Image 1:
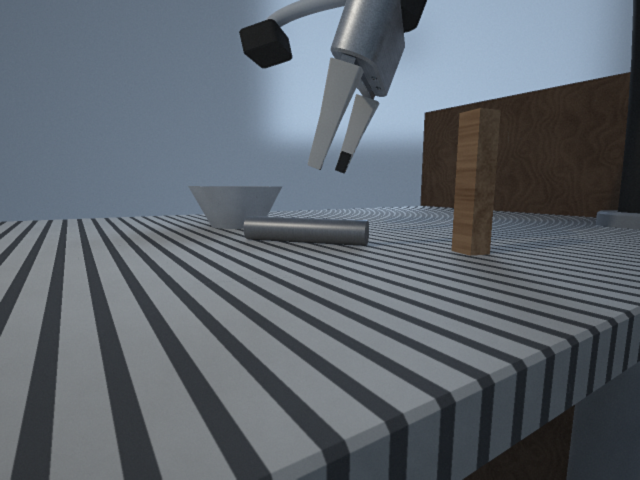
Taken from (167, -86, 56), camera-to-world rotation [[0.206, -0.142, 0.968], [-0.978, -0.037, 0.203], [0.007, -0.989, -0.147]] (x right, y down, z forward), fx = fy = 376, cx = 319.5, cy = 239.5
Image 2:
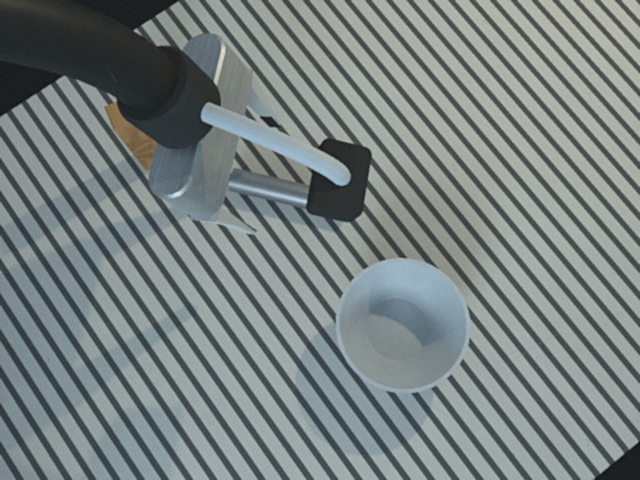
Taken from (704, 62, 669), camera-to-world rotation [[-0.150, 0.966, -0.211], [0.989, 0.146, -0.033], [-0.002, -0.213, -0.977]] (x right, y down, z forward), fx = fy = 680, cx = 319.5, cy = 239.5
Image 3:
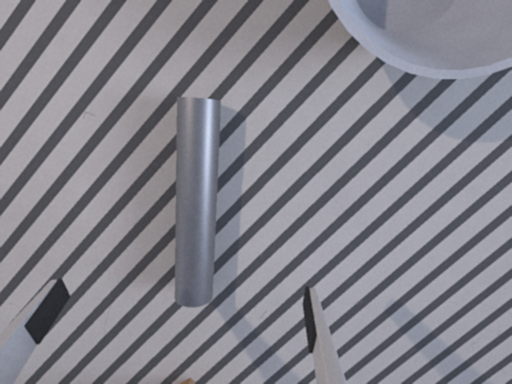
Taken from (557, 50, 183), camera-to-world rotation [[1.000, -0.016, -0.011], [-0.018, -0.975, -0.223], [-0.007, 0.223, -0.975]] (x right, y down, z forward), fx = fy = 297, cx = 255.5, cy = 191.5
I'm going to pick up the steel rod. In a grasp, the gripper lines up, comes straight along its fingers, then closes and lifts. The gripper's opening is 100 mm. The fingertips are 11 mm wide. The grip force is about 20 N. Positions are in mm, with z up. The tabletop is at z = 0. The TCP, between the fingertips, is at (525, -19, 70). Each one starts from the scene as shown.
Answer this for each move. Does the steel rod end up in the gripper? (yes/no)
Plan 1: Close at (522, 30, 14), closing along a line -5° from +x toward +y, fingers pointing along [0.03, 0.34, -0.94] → yes
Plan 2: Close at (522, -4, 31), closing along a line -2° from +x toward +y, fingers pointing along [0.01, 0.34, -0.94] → no
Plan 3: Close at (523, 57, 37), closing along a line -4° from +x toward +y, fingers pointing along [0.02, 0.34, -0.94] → no
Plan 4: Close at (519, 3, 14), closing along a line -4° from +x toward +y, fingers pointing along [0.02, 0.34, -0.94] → yes
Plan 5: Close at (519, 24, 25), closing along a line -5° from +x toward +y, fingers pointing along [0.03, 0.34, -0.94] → no
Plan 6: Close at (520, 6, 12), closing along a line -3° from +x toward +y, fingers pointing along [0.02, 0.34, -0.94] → yes
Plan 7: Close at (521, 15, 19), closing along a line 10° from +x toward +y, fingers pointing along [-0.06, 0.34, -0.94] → no
